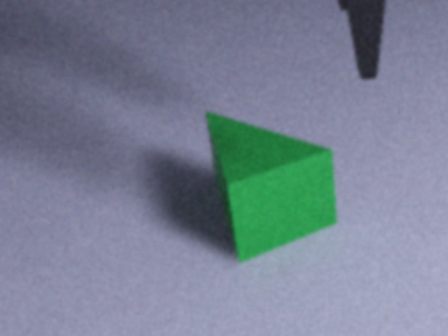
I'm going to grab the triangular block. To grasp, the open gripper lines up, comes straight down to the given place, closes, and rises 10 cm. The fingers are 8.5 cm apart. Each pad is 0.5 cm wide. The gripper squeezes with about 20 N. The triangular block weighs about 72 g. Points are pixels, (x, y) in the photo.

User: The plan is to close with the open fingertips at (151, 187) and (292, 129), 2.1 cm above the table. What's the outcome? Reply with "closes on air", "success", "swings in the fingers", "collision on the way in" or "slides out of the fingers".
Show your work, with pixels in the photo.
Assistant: Way in: clear.
The fingers overlap it by 1.8 cm from their tips.
Width at the pads: 1.5 cm
Once gripped, the pads press on it about 20° from head-on.
Weight: about 72 g
Center of mass: (258, 182), 3.3 cm horizontally from the middle of where it's gripped
The pads can hold that.
Answer: success
